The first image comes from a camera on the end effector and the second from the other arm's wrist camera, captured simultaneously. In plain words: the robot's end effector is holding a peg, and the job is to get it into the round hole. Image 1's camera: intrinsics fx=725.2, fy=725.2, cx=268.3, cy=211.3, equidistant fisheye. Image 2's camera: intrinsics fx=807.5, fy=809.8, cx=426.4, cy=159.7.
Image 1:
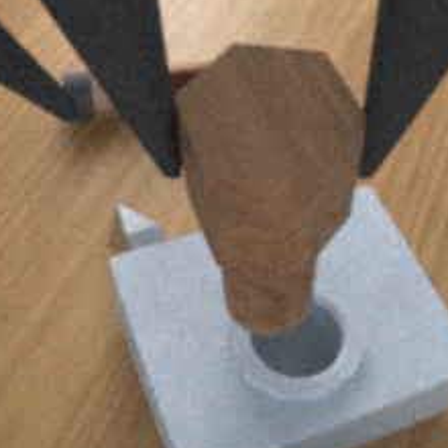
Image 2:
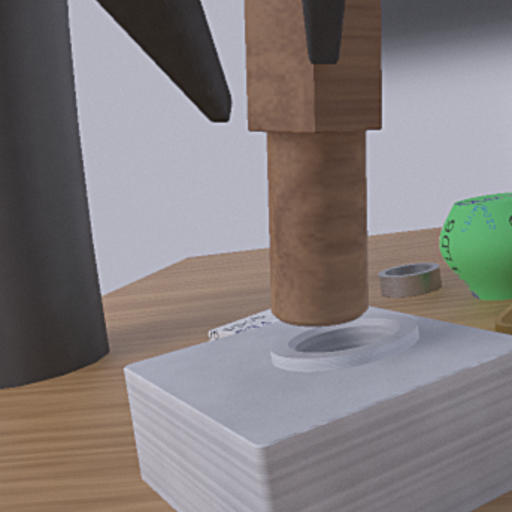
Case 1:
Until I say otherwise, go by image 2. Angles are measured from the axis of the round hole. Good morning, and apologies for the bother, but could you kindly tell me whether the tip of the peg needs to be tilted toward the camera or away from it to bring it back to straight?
Toward
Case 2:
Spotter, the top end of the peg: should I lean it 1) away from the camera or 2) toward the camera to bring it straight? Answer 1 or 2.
1
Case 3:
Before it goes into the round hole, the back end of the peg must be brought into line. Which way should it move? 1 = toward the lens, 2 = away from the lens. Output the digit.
2
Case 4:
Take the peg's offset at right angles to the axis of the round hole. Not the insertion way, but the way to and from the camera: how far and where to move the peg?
11.9 mm farther from the camera
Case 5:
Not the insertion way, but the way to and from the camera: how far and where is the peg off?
11.9 mm too close to the camera
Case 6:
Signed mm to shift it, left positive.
-6.7 mm
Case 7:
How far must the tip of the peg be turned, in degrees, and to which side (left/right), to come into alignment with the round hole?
7 degrees, right
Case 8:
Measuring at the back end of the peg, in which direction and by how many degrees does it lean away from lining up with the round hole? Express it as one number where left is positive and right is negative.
-7°
